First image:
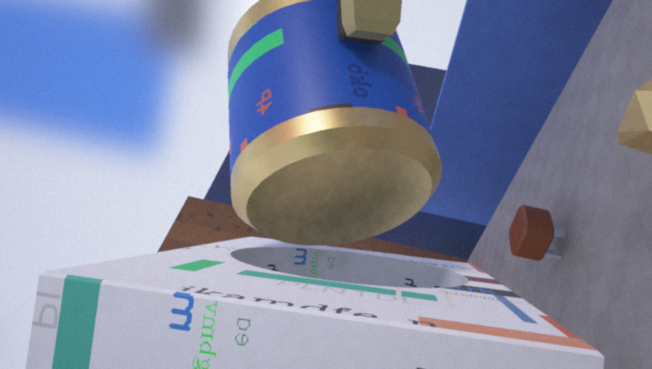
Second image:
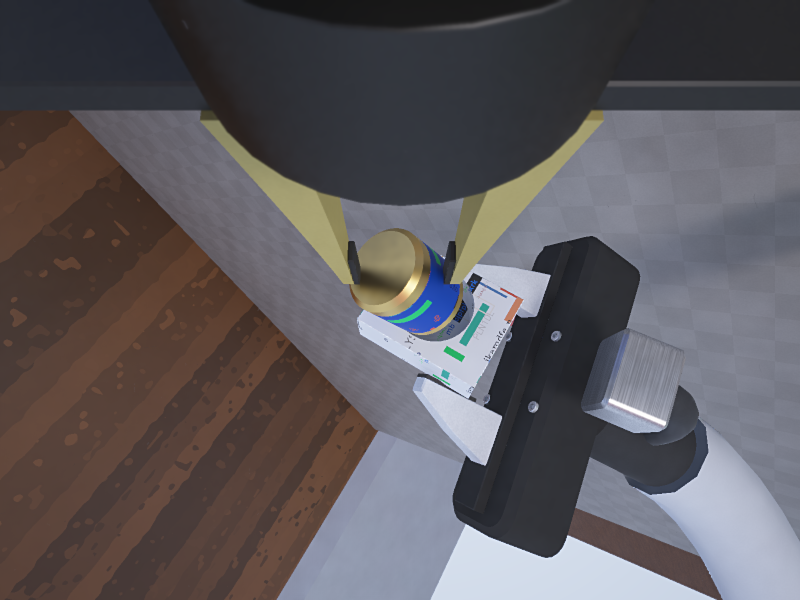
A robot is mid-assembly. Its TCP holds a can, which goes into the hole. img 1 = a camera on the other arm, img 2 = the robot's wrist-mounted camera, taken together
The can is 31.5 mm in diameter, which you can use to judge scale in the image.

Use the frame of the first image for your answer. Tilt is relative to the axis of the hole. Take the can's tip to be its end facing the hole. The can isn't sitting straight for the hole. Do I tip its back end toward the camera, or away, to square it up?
Toward

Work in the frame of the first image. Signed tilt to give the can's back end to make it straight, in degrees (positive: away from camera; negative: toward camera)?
-30°

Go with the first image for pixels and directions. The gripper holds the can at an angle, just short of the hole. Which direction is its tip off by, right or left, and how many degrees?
Right, 14 degrees

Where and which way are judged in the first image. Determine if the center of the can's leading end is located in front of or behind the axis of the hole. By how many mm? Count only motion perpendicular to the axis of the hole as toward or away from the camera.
1.6 mm behind
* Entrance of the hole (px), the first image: (348, 263)
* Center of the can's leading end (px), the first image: (340, 205)
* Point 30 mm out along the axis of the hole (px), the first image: (369, 59)
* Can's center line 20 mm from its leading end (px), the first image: (322, 104)
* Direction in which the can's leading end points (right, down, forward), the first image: [0.14, 0.83, -0.54]
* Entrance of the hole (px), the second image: (434, 303)
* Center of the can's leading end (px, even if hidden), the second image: (429, 298)
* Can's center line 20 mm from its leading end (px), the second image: (402, 280)
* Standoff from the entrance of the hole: 8.2 mm
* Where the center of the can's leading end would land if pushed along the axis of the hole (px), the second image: (428, 305)
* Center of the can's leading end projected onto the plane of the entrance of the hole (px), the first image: (334, 260)

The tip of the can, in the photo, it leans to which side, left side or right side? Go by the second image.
right

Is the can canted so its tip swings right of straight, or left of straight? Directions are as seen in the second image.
Right
